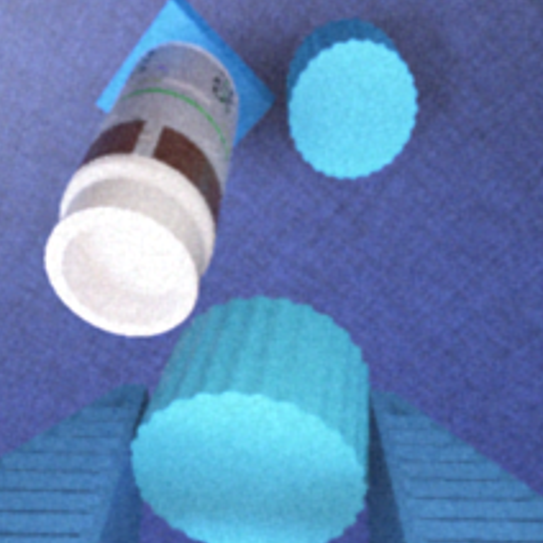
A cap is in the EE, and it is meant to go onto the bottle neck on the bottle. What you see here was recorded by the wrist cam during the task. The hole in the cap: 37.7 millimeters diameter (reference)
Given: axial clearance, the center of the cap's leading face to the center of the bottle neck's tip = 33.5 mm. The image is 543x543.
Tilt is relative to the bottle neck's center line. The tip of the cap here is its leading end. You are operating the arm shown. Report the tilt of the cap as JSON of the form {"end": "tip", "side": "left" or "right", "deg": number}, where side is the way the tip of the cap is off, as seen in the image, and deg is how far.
{"end": "tip", "side": "right", "deg": 7}
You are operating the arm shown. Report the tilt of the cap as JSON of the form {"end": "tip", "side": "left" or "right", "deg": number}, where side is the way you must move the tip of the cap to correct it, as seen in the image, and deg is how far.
{"end": "tip", "side": "left", "deg": 7}
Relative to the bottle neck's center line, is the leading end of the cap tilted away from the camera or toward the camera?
Away
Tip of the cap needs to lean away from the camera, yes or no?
No
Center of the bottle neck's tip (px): (122, 279)
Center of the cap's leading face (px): (269, 384)
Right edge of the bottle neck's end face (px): (193, 296)
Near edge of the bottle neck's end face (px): (128, 216)
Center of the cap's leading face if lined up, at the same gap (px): (90, 373)
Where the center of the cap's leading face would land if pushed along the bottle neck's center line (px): (275, 289)
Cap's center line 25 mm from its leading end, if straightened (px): (263, 479)
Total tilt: 8°
